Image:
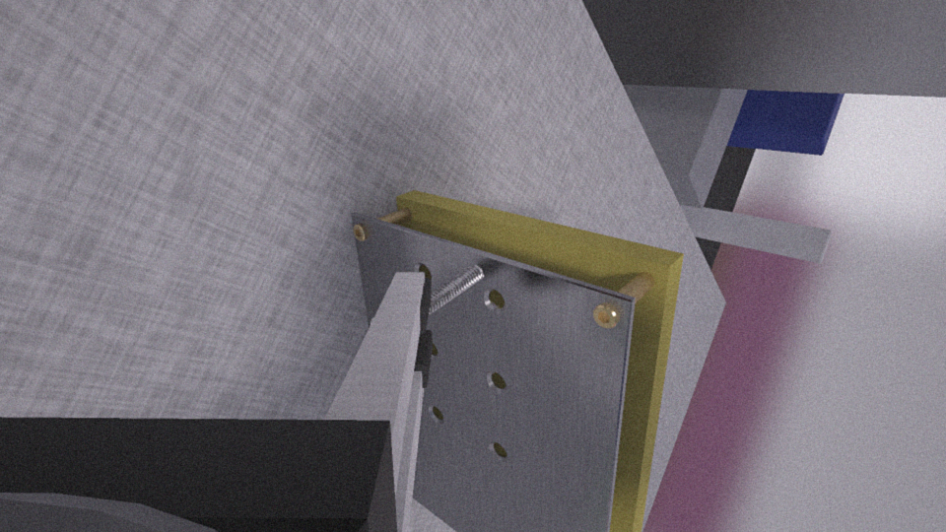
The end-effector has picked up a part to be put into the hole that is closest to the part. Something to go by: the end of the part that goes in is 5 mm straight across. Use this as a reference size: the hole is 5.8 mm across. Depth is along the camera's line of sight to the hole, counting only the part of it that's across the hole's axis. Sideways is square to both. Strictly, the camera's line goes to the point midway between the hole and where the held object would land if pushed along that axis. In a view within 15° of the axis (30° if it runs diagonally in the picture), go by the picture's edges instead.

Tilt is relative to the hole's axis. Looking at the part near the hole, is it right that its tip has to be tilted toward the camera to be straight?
No
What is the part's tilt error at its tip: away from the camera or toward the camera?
The tip is off by 4° toward the camera.
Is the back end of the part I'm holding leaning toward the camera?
No.
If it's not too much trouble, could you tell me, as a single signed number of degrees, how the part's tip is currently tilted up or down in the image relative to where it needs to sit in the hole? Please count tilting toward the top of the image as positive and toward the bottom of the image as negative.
+3°
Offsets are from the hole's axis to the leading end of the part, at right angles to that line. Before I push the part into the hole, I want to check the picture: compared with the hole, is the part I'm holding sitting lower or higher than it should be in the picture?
higher
